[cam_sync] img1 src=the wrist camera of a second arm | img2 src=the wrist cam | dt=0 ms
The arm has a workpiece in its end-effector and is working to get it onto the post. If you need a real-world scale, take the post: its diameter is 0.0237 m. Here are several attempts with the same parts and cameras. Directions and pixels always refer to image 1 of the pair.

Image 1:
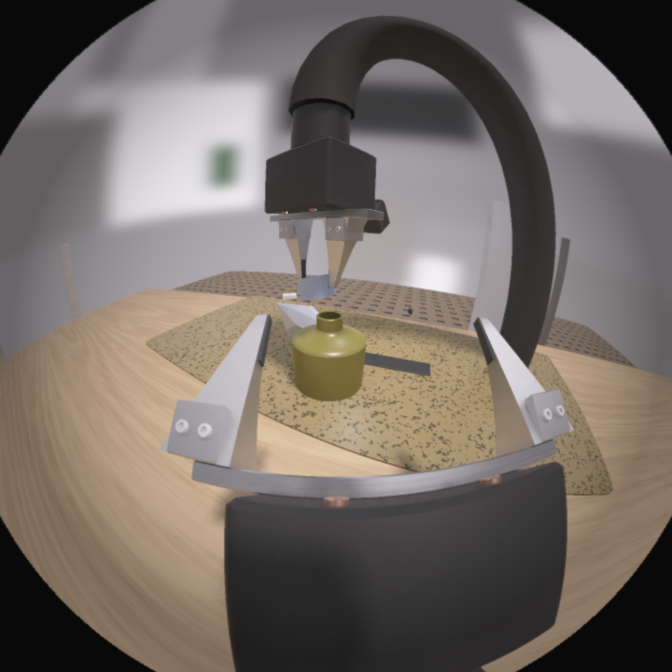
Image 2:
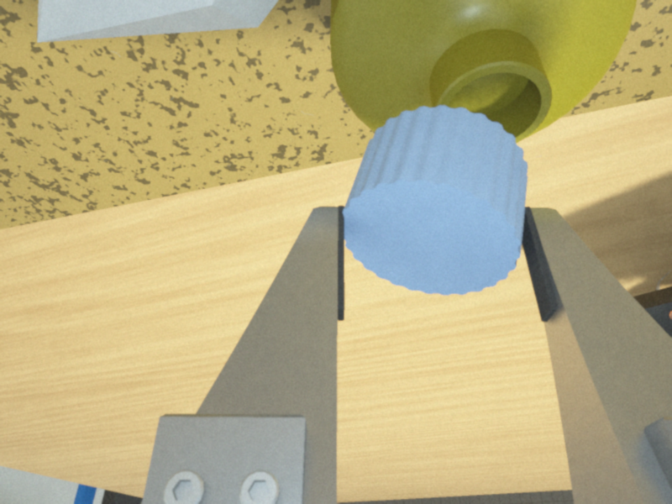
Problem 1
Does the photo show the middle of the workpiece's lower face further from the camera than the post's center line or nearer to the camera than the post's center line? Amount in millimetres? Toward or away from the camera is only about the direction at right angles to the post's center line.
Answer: 6.3 mm further
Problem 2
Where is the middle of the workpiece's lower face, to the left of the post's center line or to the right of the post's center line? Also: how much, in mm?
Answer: 10.0 mm left
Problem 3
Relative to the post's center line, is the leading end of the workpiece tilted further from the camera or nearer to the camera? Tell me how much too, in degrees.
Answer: 12.0 degrees nearer
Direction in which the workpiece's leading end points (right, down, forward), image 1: [0.16, 0.96, 0.24]

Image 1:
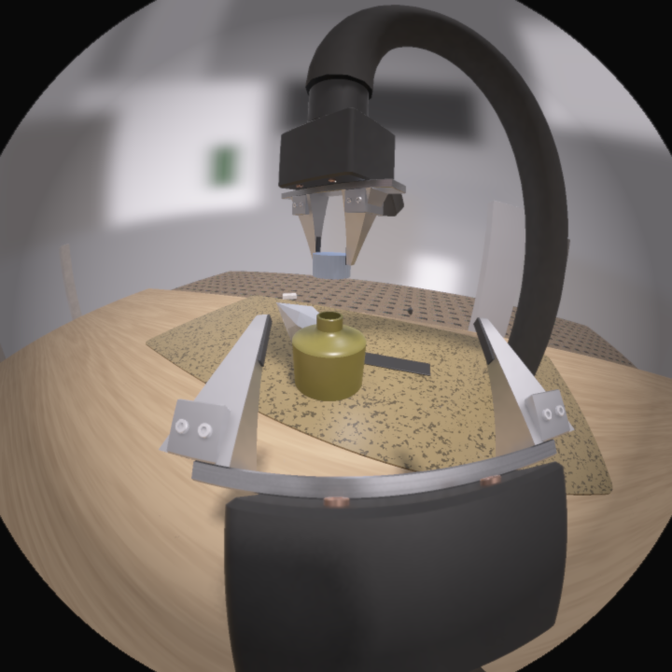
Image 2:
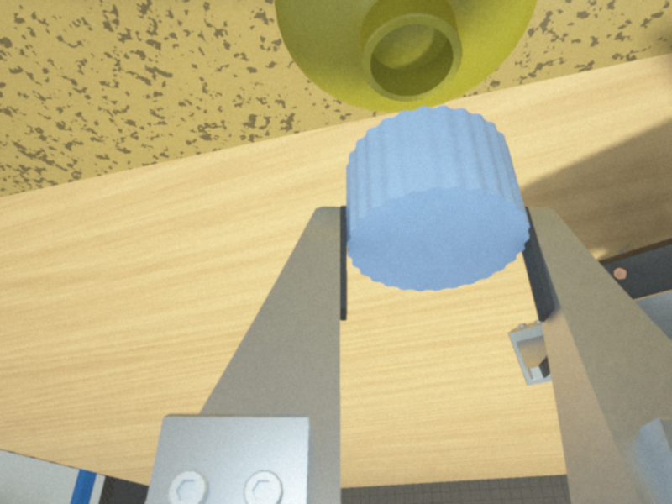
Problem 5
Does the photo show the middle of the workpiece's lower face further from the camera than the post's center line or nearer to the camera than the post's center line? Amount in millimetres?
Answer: 0.5 mm further
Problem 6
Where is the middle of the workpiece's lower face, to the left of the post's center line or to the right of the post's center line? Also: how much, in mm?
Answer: 0.5 mm right
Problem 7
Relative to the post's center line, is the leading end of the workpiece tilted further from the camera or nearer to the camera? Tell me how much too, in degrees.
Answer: 0.1 degrees nearer
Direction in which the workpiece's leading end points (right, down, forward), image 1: [-0.04, 0.90, 0.43]

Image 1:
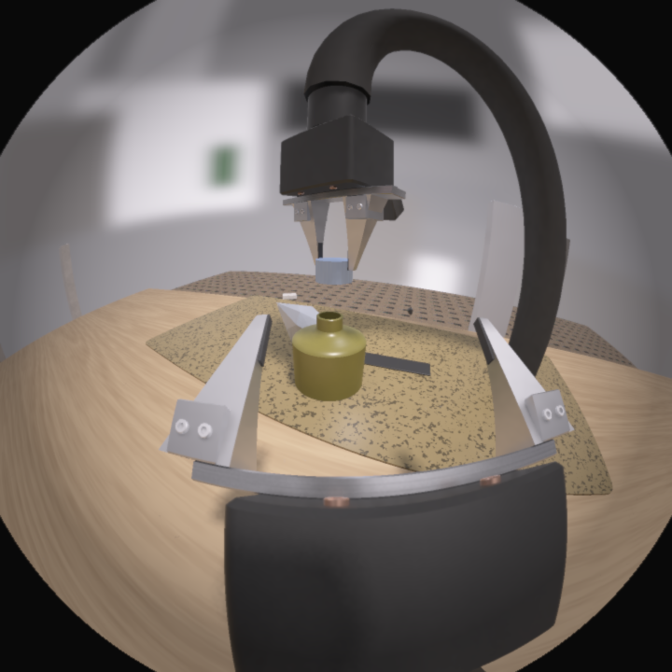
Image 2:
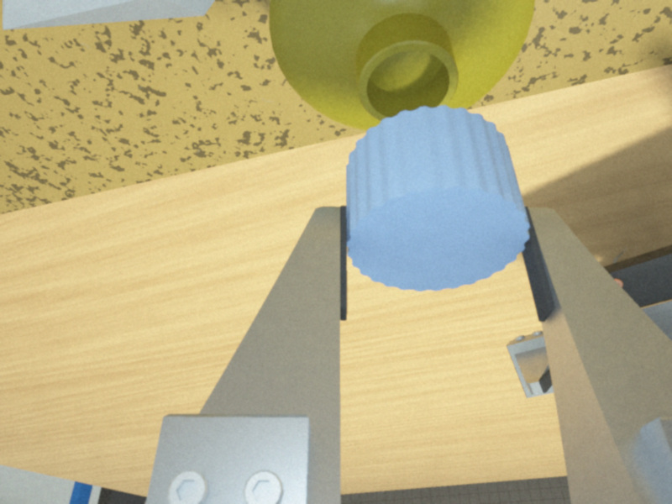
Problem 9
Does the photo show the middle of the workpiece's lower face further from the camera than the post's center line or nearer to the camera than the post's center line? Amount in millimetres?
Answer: 2.6 mm further
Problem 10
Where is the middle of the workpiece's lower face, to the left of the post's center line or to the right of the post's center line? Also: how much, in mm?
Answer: 2.6 mm right
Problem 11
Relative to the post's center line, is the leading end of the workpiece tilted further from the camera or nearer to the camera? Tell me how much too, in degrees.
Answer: 0.7 degrees nearer
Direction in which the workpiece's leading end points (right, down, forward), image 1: [-0.02, 0.91, 0.42]

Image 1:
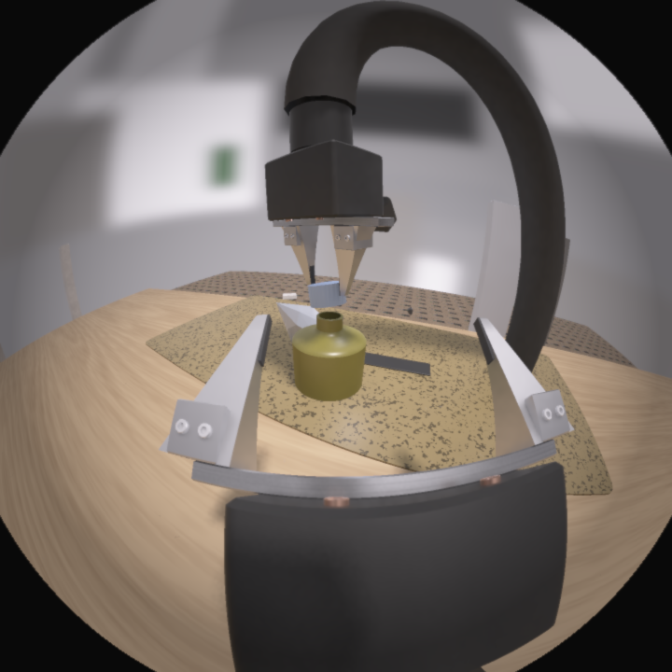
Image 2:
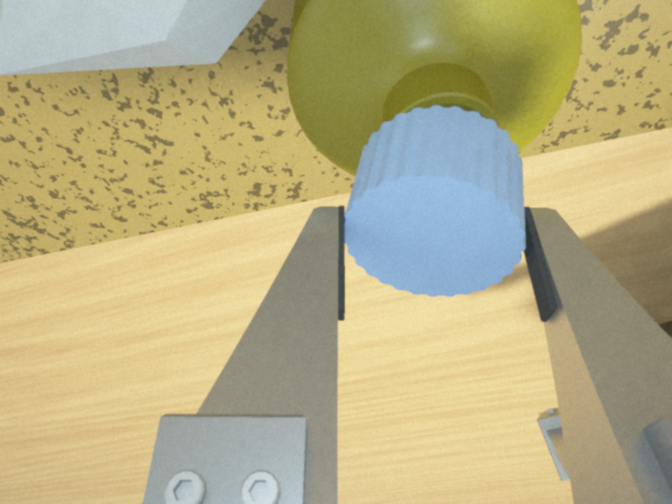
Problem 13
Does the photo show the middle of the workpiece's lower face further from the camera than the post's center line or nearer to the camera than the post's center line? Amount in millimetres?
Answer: 1.4 mm further
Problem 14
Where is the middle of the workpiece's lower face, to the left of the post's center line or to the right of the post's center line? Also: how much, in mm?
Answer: 1.4 mm left
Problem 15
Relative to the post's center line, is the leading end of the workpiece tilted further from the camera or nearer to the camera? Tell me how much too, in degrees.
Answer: 8.0 degrees nearer
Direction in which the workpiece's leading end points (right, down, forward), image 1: [0.12, 0.95, 0.30]

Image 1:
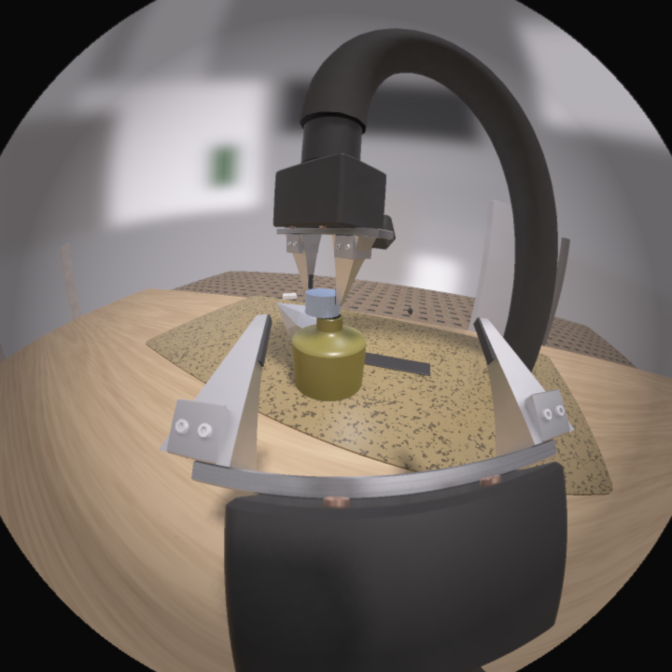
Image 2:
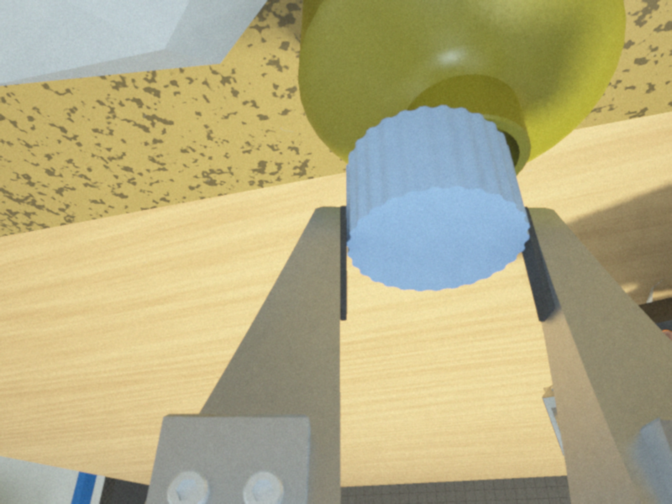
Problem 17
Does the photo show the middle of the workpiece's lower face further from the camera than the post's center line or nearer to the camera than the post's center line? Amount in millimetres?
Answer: 4.8 mm further
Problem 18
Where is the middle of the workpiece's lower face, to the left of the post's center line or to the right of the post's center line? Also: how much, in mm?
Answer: 6.6 mm left
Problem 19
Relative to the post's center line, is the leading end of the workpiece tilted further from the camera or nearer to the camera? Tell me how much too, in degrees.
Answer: 1.8 degrees nearer
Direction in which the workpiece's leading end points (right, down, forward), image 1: [-0.06, 0.92, 0.40]
